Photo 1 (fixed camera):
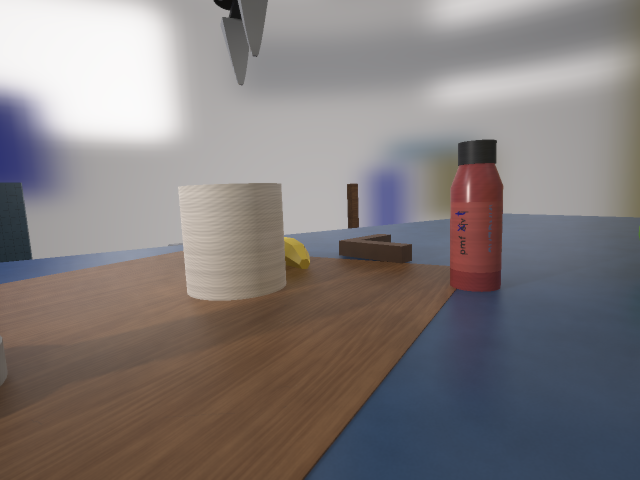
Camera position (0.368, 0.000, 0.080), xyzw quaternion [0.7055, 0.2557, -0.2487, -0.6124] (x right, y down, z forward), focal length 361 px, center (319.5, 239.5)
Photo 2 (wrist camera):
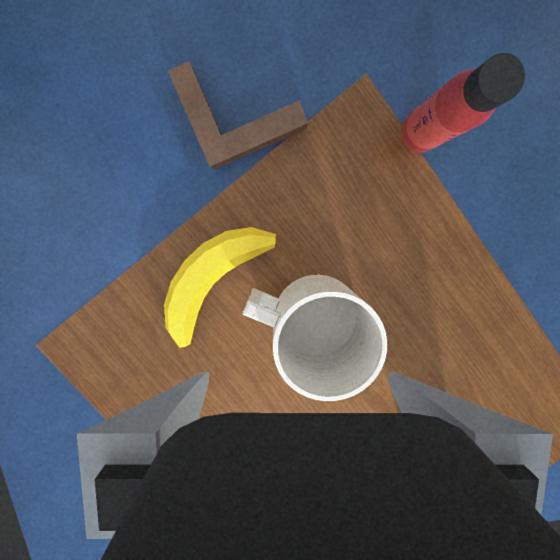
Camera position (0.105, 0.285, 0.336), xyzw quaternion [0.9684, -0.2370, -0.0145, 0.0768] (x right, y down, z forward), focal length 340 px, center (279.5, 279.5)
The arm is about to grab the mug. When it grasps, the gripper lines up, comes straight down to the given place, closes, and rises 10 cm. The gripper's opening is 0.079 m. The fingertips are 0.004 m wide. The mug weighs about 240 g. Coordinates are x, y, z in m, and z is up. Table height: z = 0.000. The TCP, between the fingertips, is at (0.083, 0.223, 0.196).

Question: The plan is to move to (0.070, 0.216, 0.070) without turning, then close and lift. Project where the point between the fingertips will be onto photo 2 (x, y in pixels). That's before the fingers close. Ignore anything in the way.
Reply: (277, 323)

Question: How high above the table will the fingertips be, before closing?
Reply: 0.070 m

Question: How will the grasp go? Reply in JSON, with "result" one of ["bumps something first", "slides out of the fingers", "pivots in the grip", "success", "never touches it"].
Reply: {"result": "success"}

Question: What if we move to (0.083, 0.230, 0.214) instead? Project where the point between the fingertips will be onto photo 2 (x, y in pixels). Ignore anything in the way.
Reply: (293, 381)

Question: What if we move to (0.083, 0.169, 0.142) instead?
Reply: (333, 412)
